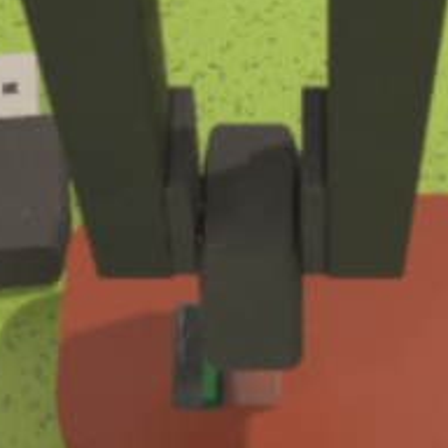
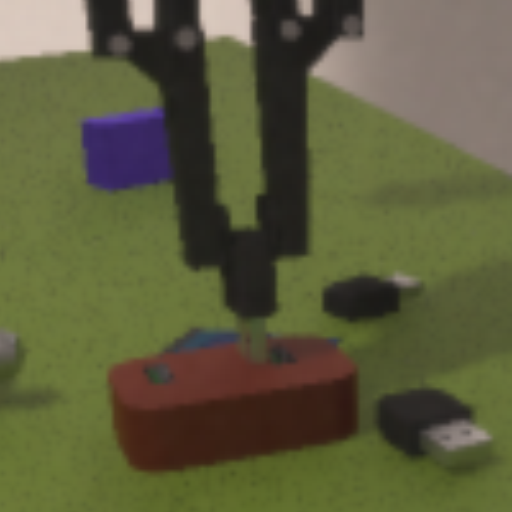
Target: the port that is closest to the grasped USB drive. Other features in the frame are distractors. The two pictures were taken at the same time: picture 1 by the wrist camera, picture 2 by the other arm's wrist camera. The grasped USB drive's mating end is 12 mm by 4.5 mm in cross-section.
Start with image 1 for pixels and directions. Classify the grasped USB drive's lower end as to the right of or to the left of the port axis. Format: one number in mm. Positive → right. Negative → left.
6.0
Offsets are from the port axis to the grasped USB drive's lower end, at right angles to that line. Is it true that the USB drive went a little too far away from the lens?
No
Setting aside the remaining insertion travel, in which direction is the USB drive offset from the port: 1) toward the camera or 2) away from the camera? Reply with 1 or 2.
1
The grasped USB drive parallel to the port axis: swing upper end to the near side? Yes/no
no
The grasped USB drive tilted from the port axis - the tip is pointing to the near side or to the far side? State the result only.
far side
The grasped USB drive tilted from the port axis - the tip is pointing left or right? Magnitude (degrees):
1° right
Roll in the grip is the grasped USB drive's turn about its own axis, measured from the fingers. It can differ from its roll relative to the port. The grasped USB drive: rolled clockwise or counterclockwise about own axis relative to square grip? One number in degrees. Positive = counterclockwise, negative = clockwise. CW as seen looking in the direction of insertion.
0
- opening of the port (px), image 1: x=201, y=355
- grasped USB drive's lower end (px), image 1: x=258, y=356
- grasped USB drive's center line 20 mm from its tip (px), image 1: x=253, y=252
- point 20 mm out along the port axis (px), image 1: x=193, y=244
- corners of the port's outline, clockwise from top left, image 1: x=180, y=306, x=226, y=306, x=223, y=406, x=176, y=406
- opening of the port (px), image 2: x=277, y=355
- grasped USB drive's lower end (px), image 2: x=253, y=357
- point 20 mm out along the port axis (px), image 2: x=272, y=276
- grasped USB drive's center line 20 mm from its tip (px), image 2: x=248, y=277
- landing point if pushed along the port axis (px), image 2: x=253, y=358
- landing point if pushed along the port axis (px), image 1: x=258, y=358
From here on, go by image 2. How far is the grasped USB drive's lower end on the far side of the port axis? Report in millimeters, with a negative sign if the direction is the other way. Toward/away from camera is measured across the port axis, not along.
-1.4
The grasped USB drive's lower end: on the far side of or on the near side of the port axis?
near side
